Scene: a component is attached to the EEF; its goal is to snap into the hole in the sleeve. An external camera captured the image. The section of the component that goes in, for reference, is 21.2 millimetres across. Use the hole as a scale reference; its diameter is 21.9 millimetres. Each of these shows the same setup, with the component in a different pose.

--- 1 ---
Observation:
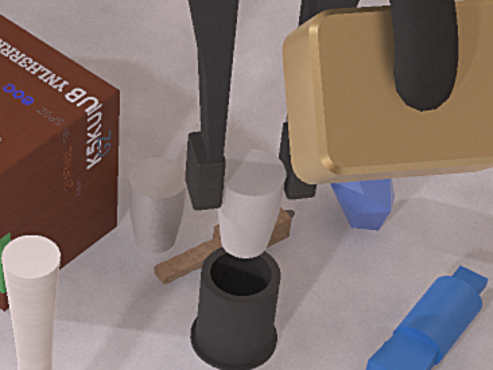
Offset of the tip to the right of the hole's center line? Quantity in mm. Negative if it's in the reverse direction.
0.0
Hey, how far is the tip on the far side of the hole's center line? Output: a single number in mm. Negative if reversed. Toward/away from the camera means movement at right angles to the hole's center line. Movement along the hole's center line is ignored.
0.0
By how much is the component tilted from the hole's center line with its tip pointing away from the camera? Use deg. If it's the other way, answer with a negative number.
0
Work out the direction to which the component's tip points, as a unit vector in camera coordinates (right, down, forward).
[0.04, 0.62, 0.78]

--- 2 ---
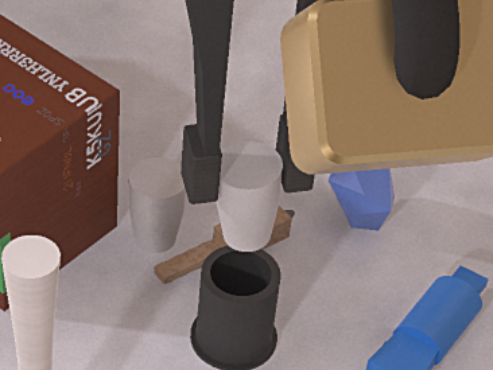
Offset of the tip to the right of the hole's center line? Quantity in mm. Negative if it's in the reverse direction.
0.6
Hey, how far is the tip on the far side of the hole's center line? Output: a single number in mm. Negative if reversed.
-1.9
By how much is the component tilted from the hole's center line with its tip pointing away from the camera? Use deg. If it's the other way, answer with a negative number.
1
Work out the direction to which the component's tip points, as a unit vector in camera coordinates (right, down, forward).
[0.11, 0.62, 0.78]

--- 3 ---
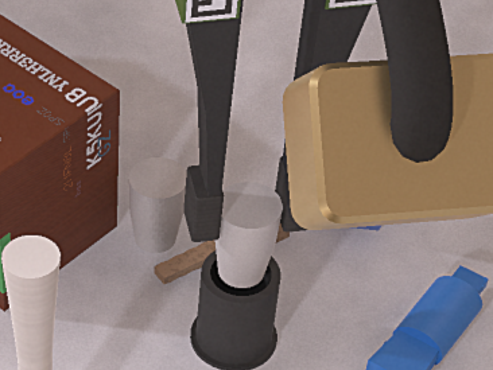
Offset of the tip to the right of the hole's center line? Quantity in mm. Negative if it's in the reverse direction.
0.0
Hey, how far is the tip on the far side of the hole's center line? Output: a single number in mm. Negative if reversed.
0.0
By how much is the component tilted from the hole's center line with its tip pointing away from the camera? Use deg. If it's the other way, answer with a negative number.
0
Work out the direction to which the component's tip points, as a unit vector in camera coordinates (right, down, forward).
[0.03, 0.62, 0.78]

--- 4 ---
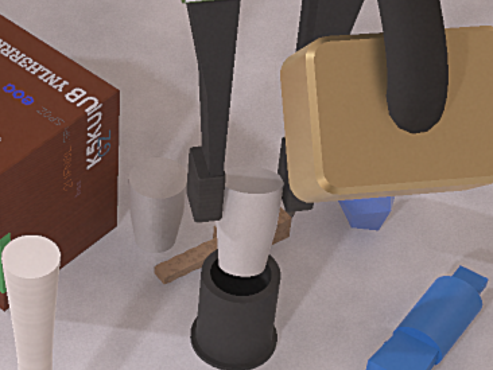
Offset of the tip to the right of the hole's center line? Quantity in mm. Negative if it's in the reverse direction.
0.0
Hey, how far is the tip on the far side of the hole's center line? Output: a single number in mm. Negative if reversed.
0.0
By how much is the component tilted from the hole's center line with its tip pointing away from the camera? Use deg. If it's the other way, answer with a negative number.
-20
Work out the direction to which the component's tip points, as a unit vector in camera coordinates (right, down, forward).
[-0.02, 0.85, 0.53]

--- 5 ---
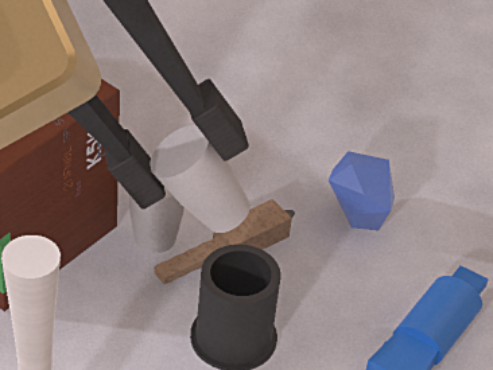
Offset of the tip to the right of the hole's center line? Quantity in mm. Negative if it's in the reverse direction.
-6.2
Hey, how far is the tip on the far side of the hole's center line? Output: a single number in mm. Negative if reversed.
-2.1
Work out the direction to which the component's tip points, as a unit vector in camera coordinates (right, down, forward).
[0.58, 0.56, 0.59]

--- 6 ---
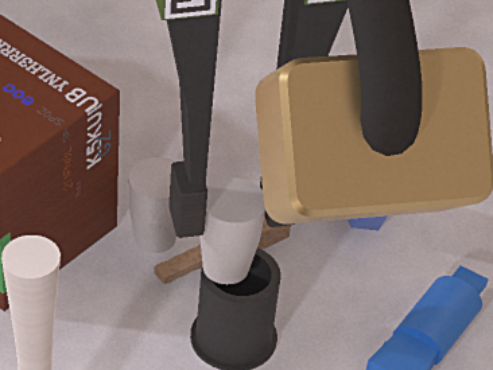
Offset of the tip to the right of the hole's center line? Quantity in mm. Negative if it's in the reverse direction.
-5.6
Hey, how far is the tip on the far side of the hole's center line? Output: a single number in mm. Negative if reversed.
1.5
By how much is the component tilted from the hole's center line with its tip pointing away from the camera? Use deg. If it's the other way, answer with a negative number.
-2
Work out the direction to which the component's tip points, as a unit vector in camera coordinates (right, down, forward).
[0.02, 0.65, 0.76]

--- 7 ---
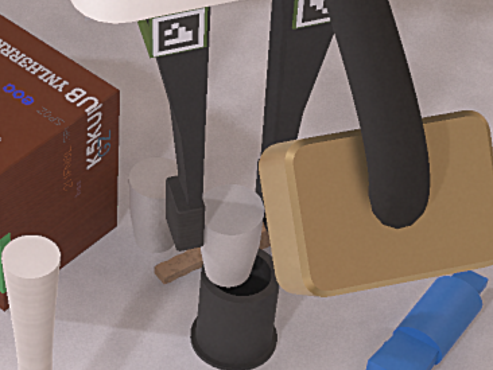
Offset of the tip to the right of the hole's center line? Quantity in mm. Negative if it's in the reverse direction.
-4.8
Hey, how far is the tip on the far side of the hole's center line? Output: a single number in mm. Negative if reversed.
0.7
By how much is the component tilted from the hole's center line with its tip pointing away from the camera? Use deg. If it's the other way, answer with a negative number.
5
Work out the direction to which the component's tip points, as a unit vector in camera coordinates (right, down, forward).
[0.08, 0.55, 0.83]

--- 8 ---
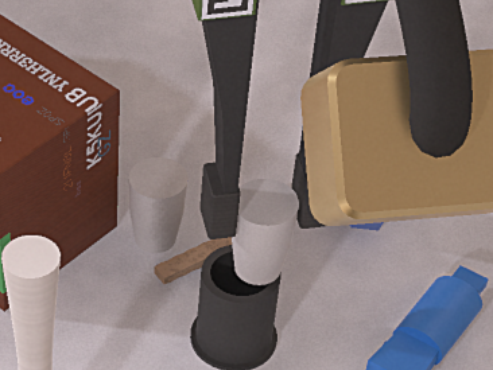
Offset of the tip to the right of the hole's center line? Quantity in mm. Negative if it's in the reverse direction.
5.7
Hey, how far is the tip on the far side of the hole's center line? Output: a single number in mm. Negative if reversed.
1.7
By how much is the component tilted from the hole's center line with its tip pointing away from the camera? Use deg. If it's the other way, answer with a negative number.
0
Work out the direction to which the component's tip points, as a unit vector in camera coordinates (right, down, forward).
[0.04, 0.62, 0.78]
